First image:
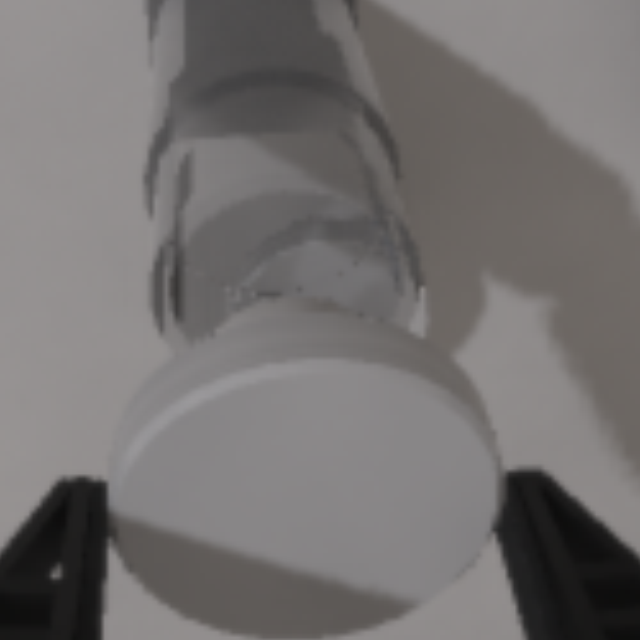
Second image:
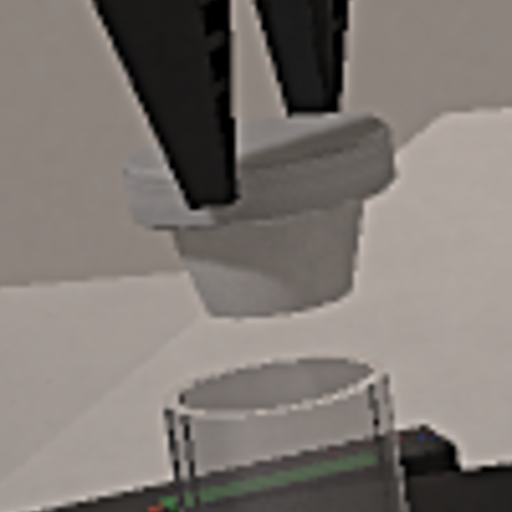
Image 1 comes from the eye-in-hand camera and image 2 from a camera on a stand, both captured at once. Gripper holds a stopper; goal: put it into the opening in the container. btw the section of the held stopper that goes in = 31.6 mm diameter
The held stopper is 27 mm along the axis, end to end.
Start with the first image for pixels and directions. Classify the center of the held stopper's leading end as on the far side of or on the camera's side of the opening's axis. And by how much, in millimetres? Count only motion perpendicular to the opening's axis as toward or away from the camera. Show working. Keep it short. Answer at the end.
The first image: leading end at (292, 373), opening at (286, 292)
The second image: leading end at (279, 299), opening at (275, 384)
Let g be the gap along the axis, d the offset away from the first image's camera, and s the offset to the right in the first image
s ≈ -0.6 mm
In the first image it looks 10.4 mm out along the axis: 0.57 g + 0.82 d = 10.4
In the second image it looks 13.6 mm out along the axis: 0.97 g - 0.05 d + 0.23 s = 13.6
Solving: g = 14.3 mm, d = 2.7 mm
Answer: far side, 2.7 mm
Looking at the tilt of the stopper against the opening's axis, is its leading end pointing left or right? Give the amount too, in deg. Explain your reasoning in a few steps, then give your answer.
Leading end at (292, 373)
20 mm back along its center line: (304, 481)
If it were straight, that would be at (304, 481)
The difference has a component of 0.0 px right
At about 8.8 px/mm, that's 0.0 / 8.8 = 0.0 mm
Its rear end leans asin(0.0 / 20) = 0° that way
Answer: 0°
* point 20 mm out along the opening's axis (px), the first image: (297, 384)
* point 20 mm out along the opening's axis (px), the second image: (258, 266)
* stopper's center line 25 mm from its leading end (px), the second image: (257, 150)
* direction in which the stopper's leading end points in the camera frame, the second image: [0.14, 0.99, 0.09]
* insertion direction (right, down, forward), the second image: [0.14, 0.99, 0.09]
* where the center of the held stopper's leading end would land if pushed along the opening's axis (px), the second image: (291, 383)
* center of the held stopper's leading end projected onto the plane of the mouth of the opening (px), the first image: (284, 309)
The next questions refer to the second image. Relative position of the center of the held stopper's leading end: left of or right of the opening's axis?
right
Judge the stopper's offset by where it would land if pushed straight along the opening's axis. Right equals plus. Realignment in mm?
-2.6 mm
